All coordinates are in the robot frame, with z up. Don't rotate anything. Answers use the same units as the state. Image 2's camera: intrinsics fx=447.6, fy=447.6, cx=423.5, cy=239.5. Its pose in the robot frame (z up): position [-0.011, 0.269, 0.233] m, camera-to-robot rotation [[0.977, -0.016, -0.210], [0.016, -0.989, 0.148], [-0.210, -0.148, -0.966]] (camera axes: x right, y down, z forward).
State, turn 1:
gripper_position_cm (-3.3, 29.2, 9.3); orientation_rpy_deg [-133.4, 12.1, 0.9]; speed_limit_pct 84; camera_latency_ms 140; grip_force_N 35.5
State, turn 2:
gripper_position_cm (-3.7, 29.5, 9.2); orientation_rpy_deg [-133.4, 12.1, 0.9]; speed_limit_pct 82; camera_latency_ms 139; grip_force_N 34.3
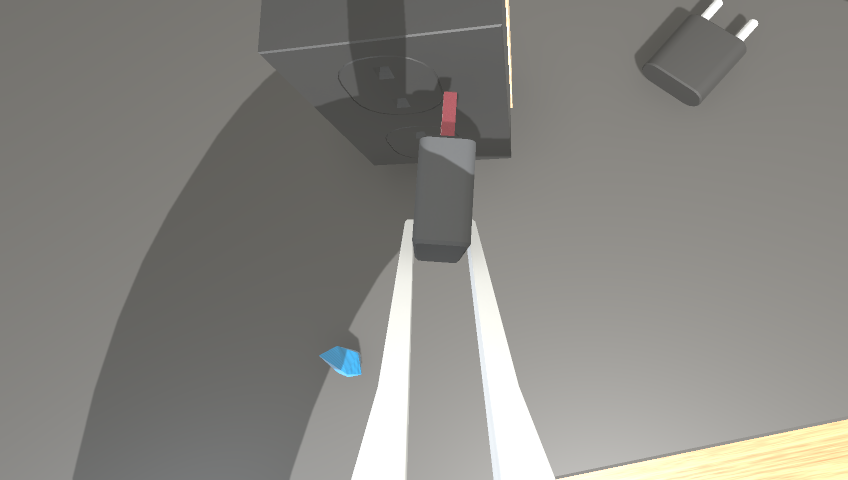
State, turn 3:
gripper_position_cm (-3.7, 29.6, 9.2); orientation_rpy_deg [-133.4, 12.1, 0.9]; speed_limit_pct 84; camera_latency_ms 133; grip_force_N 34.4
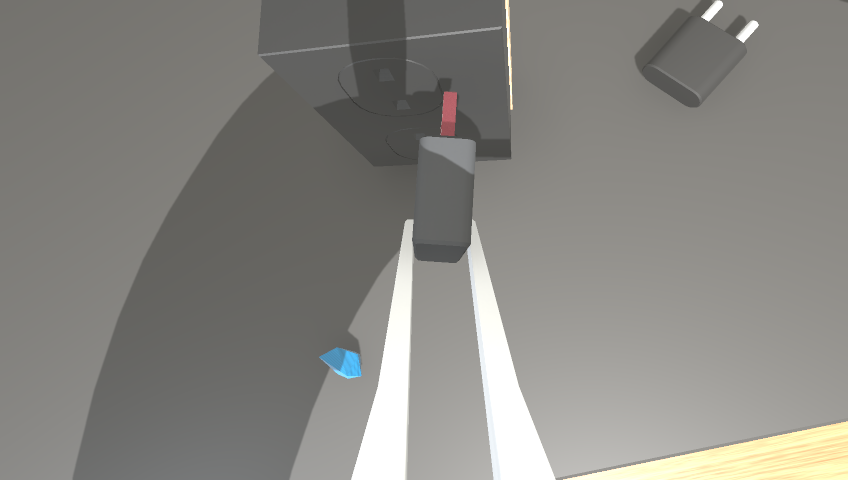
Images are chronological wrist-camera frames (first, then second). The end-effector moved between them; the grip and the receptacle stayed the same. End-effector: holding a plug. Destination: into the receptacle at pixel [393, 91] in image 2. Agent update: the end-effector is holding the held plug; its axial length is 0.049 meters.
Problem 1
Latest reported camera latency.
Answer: 133 ms
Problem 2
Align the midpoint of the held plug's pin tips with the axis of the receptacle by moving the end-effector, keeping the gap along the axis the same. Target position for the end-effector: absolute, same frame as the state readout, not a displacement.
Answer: (-5.7, 29.6, 9.1)
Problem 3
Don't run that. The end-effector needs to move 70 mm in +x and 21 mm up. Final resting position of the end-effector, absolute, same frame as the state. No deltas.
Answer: (3.3, 29.6, 11.3)
